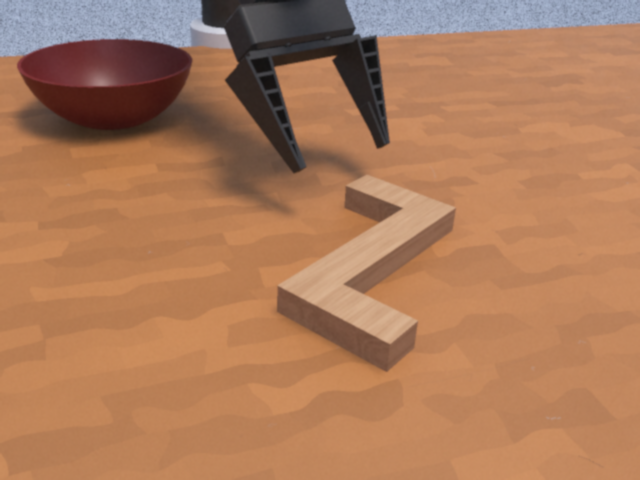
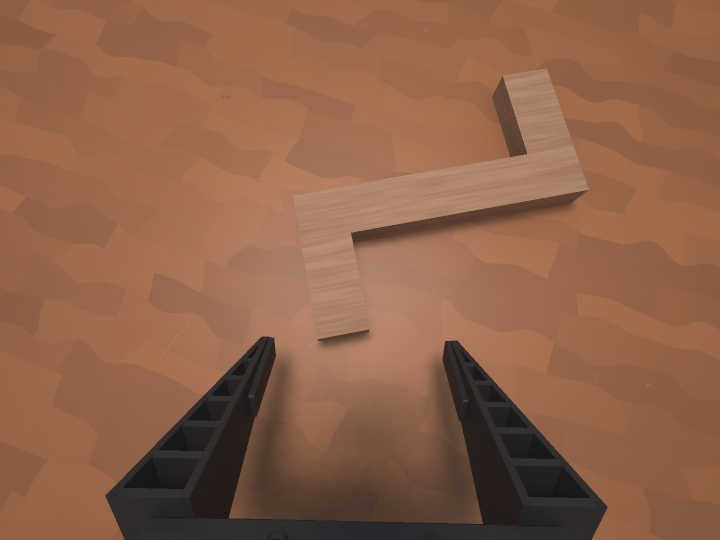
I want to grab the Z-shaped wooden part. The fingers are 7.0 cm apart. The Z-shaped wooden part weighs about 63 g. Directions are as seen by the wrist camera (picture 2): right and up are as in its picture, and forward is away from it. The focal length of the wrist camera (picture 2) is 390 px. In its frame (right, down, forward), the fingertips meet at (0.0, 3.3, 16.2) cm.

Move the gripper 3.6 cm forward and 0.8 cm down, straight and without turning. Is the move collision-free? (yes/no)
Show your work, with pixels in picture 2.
Path of the gripper's tip: (359, 348) to (359, 350)
Height above the table: 3.4 cm to -0.3 cm
After 3.1 cm, a finger hits the table at (438, 359).
Answer: no

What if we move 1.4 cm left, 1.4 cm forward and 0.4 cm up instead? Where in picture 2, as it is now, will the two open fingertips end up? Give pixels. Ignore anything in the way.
(251, 331) and (406, 335)
